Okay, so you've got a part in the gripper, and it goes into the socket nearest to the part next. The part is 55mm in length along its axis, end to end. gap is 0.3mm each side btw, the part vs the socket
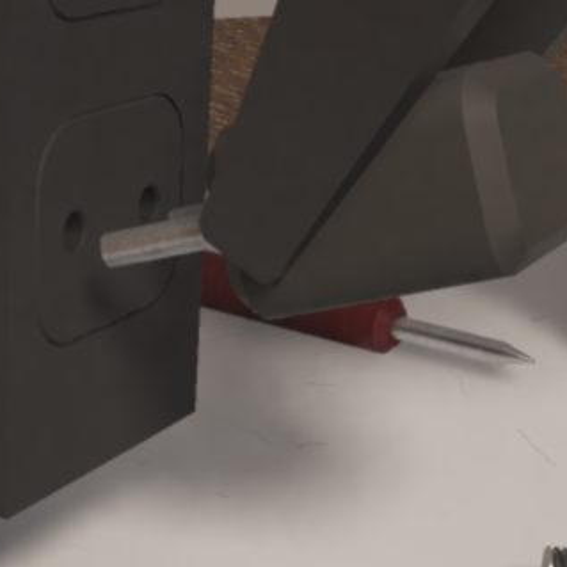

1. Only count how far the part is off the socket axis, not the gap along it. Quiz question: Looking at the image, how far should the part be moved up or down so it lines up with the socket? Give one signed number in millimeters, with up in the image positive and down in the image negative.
+2 mm

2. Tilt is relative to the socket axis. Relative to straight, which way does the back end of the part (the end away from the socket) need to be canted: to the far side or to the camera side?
Far side

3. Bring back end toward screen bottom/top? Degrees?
Toward screen bottom, 20°

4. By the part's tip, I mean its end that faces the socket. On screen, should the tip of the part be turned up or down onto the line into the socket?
up

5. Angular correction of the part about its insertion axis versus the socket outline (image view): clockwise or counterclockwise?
counterclockwise

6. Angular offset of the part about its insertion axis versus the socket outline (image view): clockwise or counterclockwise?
clockwise

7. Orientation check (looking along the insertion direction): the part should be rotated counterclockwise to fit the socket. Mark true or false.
True

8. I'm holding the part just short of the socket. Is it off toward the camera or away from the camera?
It's off toward the camera.

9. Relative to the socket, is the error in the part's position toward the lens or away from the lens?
Toward the lens

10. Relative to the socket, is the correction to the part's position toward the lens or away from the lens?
Away from the lens
